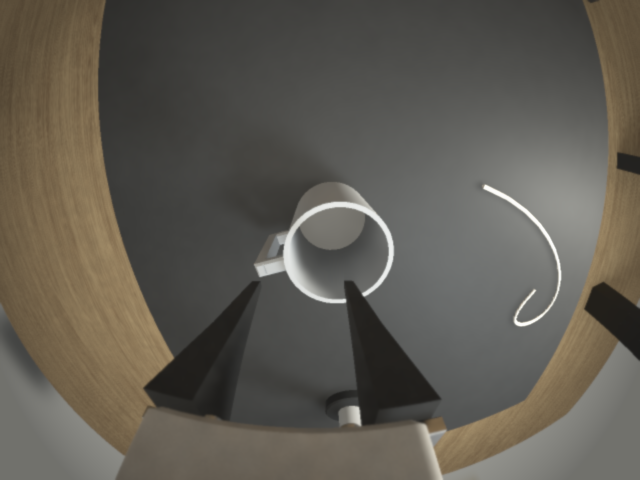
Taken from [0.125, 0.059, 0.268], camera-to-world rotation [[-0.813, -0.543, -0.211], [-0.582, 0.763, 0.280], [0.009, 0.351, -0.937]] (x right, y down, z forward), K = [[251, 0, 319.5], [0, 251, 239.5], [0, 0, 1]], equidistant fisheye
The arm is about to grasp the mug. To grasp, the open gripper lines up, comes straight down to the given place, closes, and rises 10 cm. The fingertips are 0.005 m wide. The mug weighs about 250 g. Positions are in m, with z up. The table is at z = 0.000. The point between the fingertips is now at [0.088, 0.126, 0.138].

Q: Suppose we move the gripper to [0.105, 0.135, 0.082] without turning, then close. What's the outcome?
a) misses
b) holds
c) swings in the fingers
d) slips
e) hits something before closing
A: b

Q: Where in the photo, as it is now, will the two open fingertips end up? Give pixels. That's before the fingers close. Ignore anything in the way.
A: [252, 245] and [314, 244]

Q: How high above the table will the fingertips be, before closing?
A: 0.082 m

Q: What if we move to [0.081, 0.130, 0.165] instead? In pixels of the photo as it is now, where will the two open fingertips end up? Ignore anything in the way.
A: [260, 321] and [355, 321]

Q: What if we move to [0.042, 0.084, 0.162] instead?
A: [373, 294] and [458, 288]

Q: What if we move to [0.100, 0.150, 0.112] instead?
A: [240, 279] and [308, 279]

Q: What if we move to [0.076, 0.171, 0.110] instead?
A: [254, 312] and [318, 313]

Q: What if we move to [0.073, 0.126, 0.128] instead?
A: [284, 287] and [361, 286]

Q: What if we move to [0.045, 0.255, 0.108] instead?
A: [245, 375] and [294, 378]

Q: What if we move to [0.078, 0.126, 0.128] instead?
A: [277, 283] and [354, 282]

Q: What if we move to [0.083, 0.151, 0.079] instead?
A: [265, 271] and [324, 271]
